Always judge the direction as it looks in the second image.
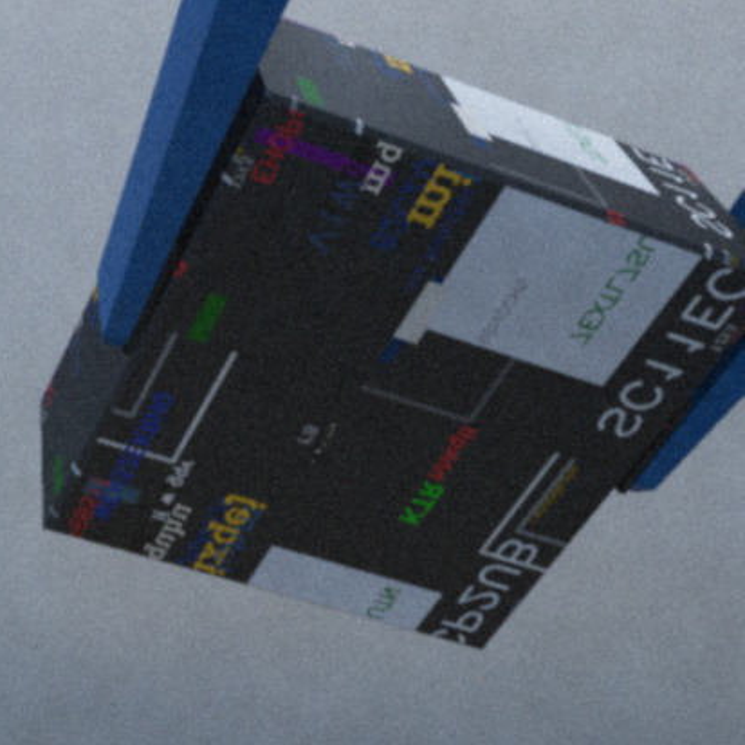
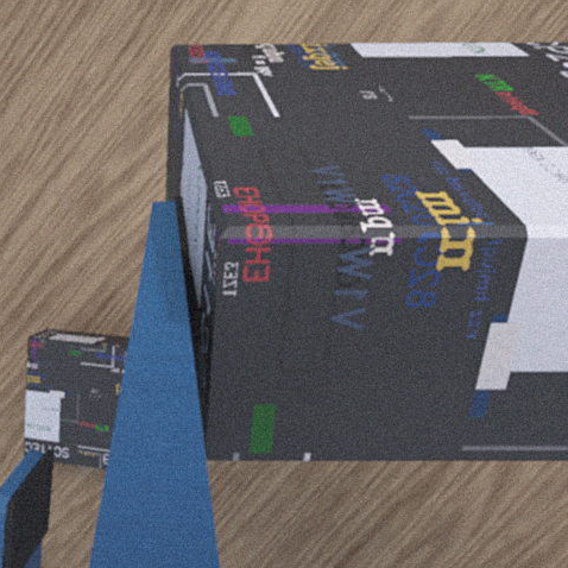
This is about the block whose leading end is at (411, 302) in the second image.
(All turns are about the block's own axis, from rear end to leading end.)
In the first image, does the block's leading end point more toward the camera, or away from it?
Toward

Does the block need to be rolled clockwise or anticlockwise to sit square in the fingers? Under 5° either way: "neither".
neither
